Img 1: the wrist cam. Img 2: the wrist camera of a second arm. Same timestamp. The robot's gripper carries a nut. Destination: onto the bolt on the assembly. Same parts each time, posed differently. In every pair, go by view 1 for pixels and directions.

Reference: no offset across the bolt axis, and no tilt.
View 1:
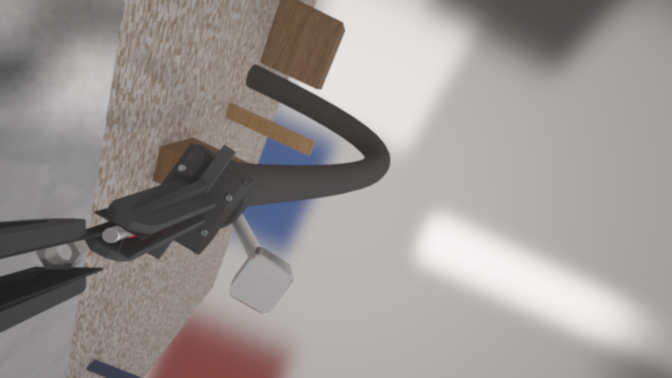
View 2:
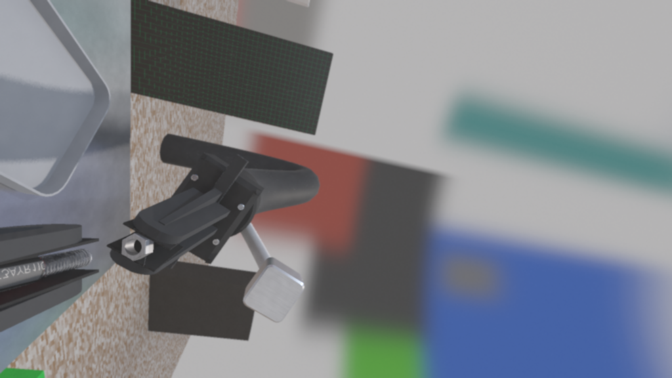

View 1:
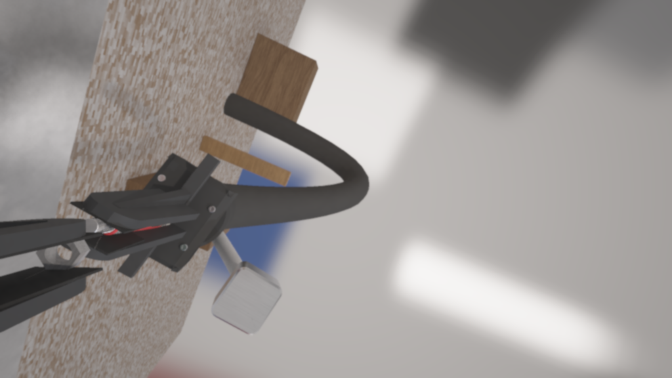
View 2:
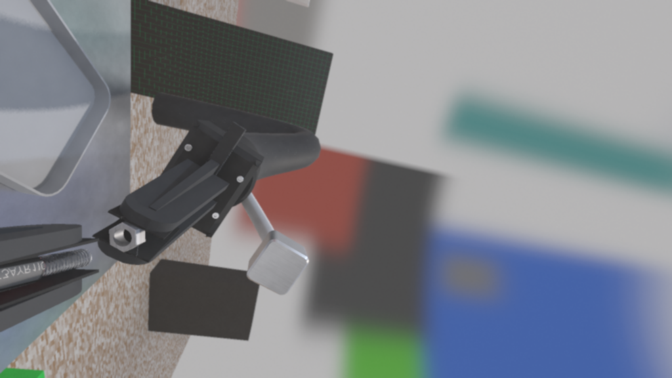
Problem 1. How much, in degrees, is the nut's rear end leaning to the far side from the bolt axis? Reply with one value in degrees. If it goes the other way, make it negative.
6
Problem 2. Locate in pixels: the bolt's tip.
(88, 226)
